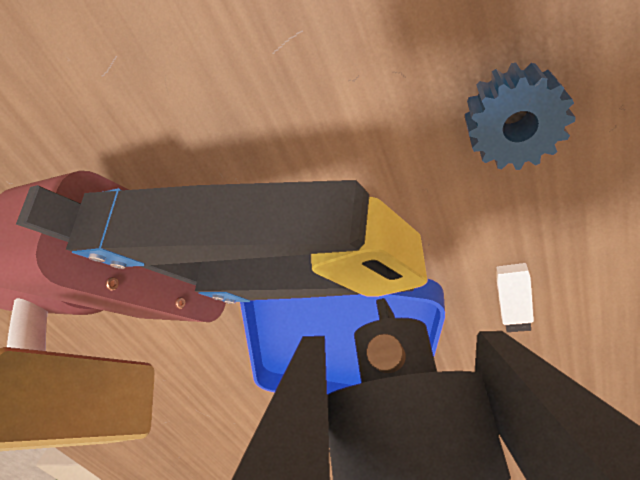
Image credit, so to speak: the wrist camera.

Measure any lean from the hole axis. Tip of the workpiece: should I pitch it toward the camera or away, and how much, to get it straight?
Toward, 2°
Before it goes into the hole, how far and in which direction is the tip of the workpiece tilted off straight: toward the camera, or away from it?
2° away from the camera
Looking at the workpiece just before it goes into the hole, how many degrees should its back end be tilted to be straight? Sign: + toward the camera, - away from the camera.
-2°
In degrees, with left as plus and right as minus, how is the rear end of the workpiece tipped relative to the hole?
-5°
